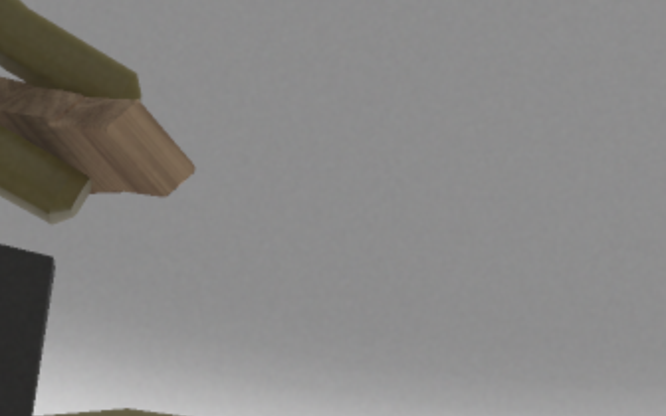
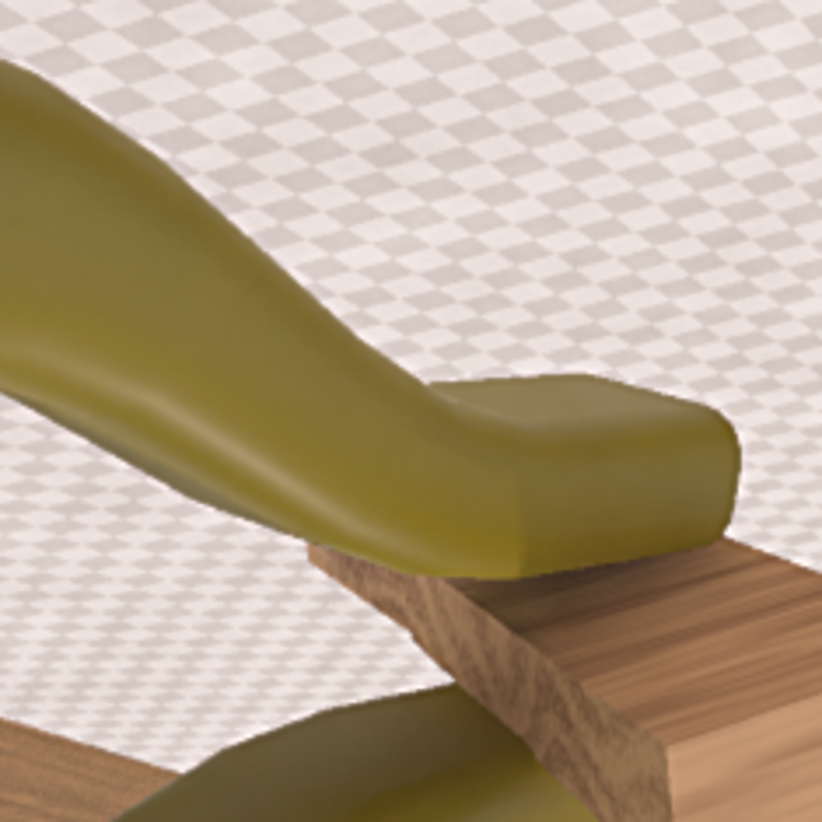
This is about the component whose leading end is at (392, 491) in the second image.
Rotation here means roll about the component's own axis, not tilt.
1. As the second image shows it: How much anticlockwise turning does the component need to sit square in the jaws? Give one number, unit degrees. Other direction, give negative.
-16

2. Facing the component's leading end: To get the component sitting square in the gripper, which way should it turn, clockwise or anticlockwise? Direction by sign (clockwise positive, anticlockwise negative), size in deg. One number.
-16

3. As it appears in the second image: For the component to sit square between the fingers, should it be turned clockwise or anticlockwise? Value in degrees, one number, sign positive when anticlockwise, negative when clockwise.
-16

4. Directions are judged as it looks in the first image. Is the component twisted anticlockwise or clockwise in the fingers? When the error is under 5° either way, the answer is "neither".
Clockwise
